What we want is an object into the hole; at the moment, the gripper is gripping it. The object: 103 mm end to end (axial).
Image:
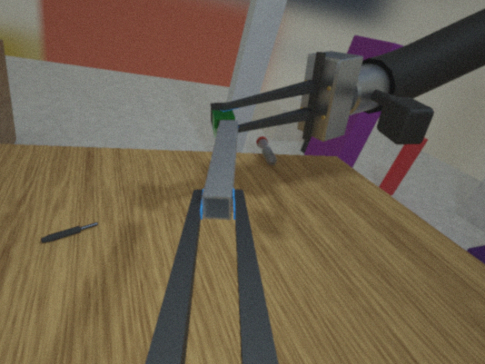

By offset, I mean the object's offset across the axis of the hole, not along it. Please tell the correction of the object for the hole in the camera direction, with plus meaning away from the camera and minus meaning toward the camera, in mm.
+11 mm

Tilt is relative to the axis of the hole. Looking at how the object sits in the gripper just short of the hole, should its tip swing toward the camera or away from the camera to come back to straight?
Its tip should swing 3.5° toward the camera.

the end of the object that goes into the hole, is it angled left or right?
right
